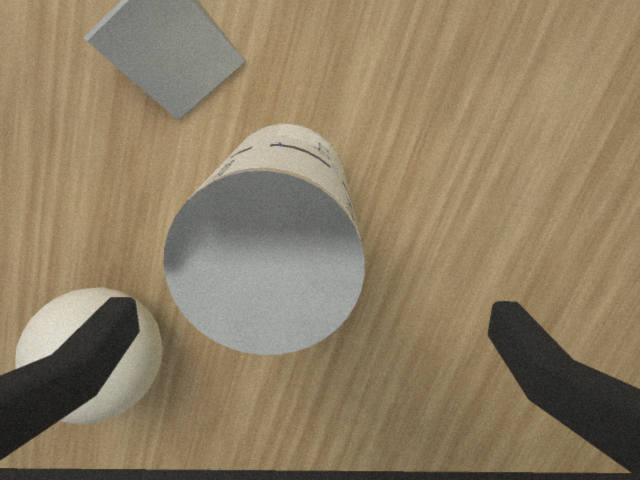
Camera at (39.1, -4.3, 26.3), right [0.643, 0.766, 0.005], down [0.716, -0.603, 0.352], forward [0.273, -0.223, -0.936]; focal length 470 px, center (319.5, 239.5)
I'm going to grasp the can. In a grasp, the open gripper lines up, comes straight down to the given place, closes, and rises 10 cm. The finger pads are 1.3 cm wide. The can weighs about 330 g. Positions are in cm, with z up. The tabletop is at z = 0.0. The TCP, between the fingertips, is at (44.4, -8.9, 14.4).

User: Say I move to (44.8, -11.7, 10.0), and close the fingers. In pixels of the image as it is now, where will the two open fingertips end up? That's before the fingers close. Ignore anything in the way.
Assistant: (137, 308) and (396, 311)

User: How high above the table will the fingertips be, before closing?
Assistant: 10.0 cm

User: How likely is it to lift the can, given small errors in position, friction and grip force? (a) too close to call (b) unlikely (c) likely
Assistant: b
